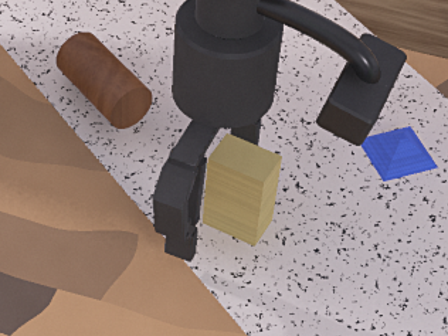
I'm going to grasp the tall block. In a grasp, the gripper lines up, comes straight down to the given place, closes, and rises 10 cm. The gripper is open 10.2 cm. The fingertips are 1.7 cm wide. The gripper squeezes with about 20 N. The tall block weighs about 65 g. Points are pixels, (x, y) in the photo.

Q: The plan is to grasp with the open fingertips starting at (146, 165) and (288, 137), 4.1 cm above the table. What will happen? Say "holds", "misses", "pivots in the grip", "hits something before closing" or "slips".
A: slips
